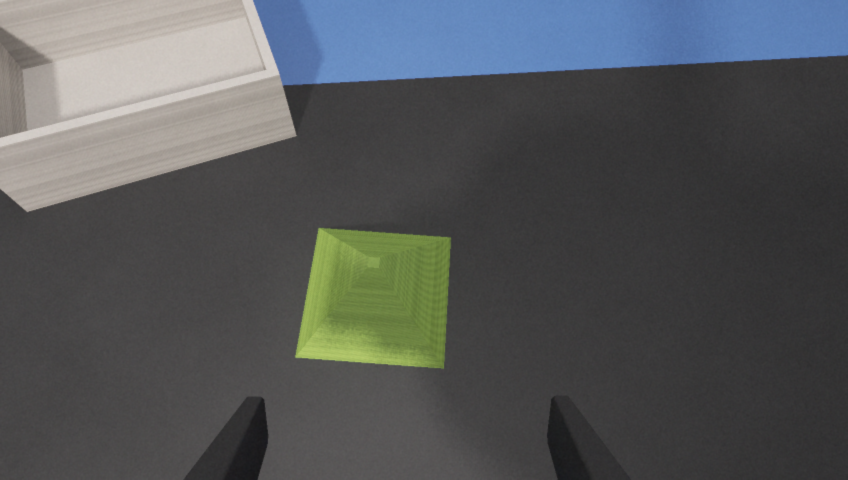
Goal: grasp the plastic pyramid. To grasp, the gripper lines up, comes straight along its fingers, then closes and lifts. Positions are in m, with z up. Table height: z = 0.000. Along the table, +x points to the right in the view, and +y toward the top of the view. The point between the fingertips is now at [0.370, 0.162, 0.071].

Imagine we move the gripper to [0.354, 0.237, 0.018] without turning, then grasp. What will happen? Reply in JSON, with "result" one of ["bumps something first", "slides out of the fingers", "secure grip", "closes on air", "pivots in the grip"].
{"result": "slides out of the fingers"}

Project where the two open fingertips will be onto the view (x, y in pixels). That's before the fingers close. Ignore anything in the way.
[281, 229] and [450, 230]

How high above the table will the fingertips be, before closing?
0.018 m

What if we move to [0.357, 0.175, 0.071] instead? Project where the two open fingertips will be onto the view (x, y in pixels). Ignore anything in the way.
[216, 358] and [486, 357]

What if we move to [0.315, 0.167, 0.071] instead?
[16, 392] and [299, 391]

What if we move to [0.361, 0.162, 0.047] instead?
[252, 436] and [494, 434]
